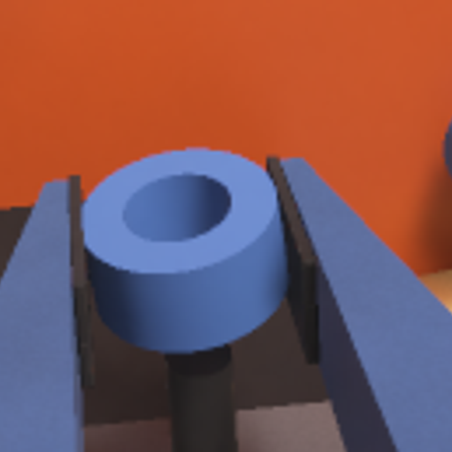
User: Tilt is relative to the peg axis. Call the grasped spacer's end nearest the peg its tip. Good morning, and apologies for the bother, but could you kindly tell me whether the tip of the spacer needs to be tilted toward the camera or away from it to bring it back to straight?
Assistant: Toward
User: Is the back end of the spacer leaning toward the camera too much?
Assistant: Yes
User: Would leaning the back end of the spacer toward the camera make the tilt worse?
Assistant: Yes
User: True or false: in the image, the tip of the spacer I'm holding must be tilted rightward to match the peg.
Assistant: False
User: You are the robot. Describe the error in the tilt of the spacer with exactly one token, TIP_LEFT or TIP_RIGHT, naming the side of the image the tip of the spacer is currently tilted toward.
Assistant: TIP_RIGHT
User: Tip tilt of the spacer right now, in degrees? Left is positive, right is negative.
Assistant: -6°
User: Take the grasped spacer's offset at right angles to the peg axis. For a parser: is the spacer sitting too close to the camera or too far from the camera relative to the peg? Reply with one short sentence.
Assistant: It is too far from the camera.
